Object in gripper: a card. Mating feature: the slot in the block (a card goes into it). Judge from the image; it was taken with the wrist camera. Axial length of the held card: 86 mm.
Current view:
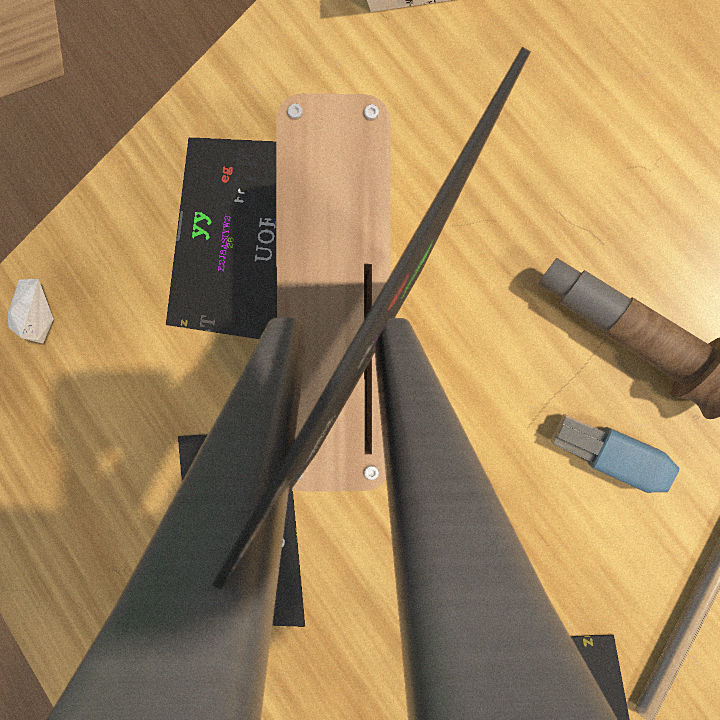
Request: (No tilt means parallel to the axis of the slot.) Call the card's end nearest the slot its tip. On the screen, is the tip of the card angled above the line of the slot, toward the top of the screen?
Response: No
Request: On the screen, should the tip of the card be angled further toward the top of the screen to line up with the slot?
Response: Yes
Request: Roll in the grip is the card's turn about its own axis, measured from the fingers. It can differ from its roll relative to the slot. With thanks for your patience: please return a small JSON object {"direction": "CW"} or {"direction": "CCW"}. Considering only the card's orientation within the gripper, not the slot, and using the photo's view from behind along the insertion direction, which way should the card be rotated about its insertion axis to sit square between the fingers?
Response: {"direction": "CCW"}
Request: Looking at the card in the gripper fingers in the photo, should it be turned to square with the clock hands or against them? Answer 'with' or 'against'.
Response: against
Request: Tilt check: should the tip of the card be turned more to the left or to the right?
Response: left
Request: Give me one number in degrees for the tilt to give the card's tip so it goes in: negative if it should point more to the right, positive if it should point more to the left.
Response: +2°
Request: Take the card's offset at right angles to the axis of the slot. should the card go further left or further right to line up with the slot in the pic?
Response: further right
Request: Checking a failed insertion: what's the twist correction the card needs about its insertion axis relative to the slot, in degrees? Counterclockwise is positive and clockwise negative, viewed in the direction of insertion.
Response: 30°
